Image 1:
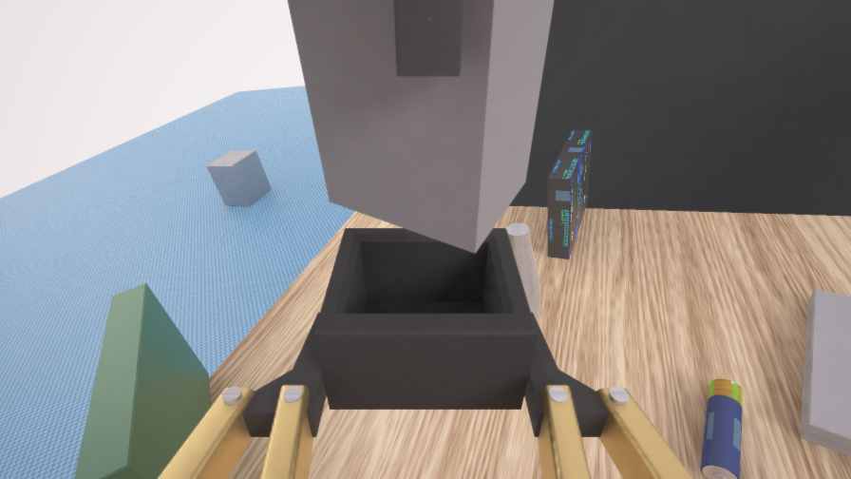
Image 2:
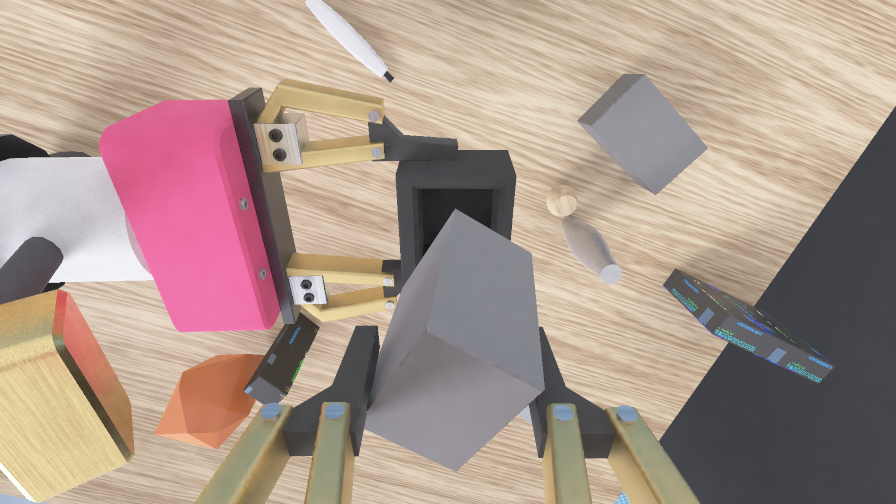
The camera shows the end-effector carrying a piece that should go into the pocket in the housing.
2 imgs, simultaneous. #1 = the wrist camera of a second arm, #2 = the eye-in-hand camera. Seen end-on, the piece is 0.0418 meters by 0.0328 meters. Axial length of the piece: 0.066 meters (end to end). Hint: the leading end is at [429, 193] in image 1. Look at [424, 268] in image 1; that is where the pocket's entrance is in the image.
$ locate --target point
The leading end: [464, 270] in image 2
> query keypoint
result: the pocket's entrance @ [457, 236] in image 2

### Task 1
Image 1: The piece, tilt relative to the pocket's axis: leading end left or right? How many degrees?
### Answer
Right, 1 deg
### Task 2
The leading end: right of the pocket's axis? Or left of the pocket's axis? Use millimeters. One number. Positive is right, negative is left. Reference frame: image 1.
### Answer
1.4
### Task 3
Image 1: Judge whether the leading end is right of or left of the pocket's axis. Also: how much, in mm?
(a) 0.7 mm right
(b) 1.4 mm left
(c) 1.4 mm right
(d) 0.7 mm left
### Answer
c
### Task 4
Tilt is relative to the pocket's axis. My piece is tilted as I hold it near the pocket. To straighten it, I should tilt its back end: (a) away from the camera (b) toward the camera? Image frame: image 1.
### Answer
a
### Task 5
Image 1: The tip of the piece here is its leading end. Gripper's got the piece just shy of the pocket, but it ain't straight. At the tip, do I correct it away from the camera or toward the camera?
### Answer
Toward
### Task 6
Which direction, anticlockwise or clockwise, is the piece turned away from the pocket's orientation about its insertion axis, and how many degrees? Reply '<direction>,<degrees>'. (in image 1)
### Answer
clockwise,30
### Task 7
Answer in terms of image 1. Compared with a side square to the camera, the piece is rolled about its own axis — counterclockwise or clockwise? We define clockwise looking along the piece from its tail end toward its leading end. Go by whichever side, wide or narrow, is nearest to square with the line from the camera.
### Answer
Clockwise
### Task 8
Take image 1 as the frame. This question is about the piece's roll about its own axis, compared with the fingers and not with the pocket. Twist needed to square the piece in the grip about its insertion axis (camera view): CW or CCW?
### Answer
CCW
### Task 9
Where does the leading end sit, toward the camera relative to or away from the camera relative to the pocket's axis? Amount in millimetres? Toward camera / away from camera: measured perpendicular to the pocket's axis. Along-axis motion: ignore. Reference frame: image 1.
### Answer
Away, 2.2 mm
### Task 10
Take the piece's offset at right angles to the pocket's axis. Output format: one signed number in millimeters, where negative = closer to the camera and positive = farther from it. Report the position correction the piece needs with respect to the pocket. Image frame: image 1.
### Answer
-2.2
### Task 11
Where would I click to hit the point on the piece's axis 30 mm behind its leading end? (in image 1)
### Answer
[427, 81]
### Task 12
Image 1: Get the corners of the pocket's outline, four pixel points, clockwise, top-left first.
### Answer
[359, 236], [489, 236], [505, 308], [343, 308]
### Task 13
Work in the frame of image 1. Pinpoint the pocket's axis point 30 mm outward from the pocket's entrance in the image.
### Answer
[424, 176]
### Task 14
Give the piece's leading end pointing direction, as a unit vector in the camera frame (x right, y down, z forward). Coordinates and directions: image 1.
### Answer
[0.02, 0.76, 0.65]
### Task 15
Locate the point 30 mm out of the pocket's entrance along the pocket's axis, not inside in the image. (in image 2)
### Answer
[458, 276]
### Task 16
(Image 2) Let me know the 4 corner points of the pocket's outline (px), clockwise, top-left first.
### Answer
[417, 190], [500, 190], [494, 277], [420, 277]
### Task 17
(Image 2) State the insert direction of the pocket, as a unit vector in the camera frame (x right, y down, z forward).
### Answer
[0.01, -0.53, 0.85]
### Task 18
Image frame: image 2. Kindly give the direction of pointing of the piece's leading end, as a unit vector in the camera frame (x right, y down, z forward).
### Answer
[0.11, -0.50, 0.86]
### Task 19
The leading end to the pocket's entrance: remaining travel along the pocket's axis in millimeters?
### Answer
23.9 mm
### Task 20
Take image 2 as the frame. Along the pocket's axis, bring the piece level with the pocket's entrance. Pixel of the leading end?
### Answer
[462, 239]
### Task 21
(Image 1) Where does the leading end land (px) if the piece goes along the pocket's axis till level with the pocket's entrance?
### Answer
[429, 264]
